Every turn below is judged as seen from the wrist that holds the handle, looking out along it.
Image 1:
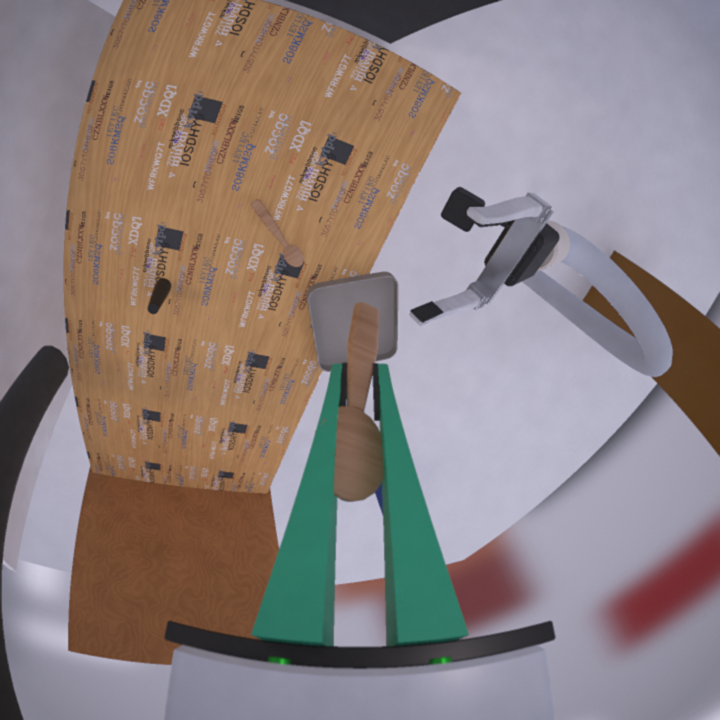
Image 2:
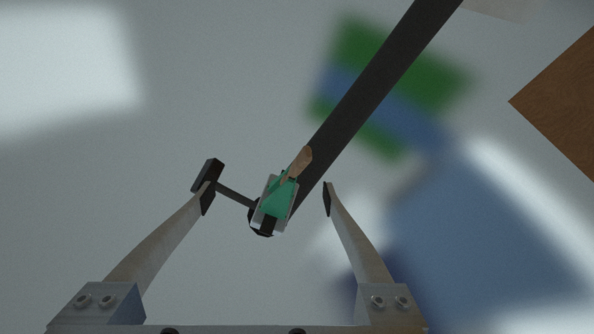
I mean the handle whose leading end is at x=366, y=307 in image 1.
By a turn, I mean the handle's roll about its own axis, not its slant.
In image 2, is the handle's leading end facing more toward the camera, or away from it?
Toward
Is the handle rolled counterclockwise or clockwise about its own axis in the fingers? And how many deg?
Clockwise, 24°
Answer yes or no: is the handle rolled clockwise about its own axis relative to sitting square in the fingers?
Yes
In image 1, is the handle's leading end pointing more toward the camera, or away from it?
Away
